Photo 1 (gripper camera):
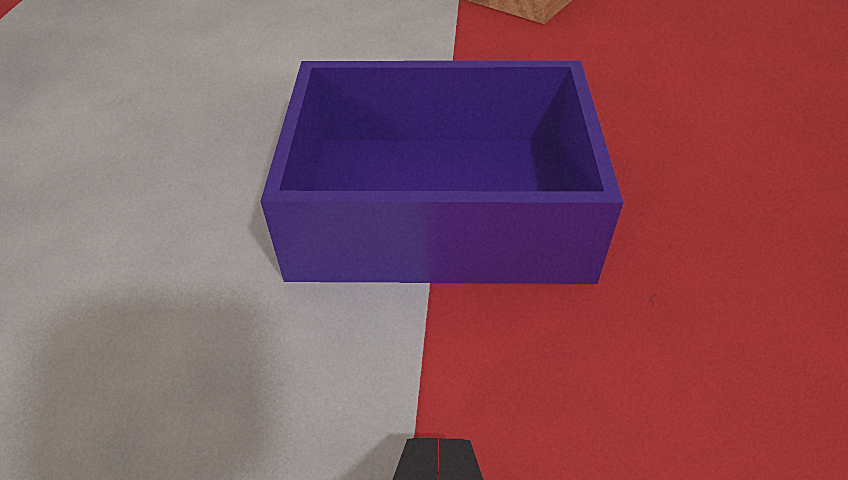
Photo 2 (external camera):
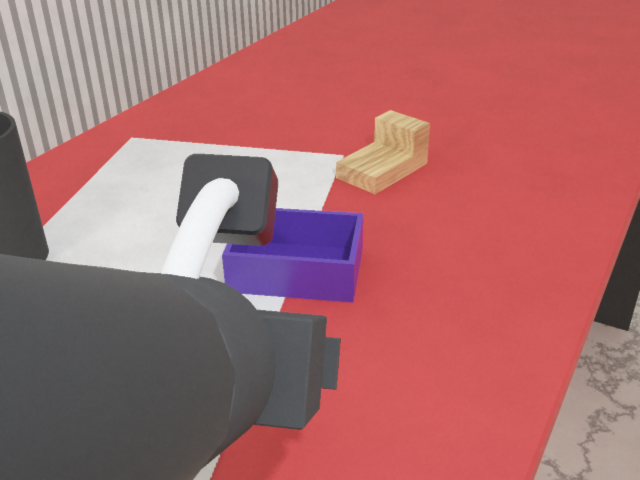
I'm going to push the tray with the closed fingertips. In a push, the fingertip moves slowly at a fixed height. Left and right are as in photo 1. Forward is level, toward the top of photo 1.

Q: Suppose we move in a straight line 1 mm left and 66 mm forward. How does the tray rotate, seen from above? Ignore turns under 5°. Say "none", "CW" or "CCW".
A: none

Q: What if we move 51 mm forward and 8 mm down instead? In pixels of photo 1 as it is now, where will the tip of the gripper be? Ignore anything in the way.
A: [435, 285]

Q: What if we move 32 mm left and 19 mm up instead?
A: [274, 405]

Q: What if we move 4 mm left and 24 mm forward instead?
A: [420, 352]

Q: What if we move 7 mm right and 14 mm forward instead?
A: [468, 390]

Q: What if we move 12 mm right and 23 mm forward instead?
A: [487, 355]
